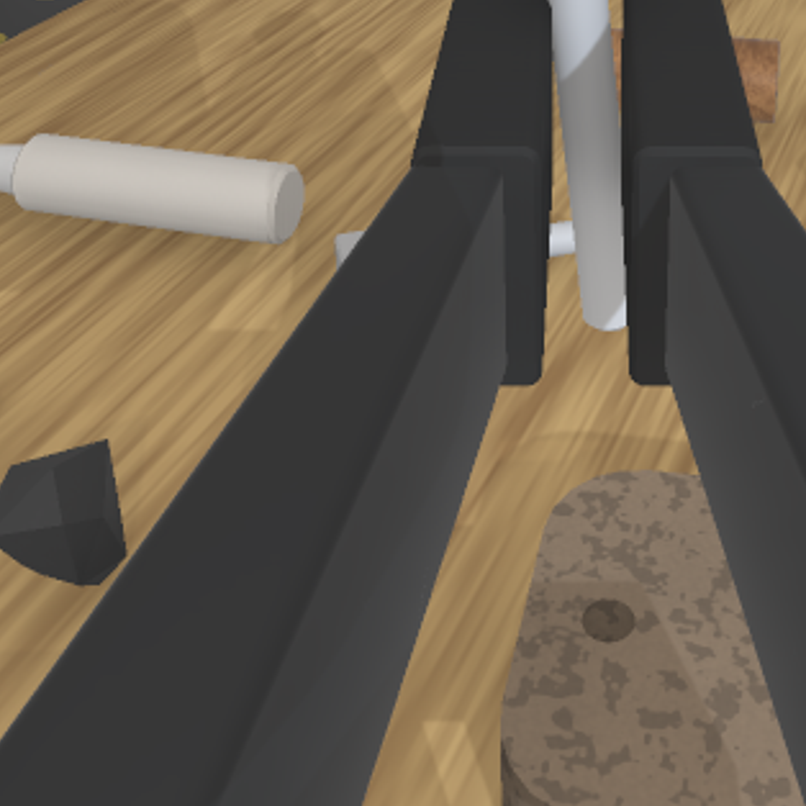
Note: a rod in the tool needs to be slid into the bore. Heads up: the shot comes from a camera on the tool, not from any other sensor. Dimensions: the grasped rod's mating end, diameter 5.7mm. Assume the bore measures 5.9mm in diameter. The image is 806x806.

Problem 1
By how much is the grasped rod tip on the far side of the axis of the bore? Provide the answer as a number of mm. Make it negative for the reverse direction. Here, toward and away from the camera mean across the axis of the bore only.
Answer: 2
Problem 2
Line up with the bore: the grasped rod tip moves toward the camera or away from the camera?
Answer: Toward
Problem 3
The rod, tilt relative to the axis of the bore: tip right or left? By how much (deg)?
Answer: Right, 6°
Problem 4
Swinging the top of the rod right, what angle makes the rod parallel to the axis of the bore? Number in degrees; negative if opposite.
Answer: 6
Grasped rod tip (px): (611, 319)
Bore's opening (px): (608, 620)
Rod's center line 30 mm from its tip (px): (582, 51)
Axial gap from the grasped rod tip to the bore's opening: 38 mm
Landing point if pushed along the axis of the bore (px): (607, 607)
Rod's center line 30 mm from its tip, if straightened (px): (614, 50)
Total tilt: 6°
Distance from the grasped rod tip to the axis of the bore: 2 mm
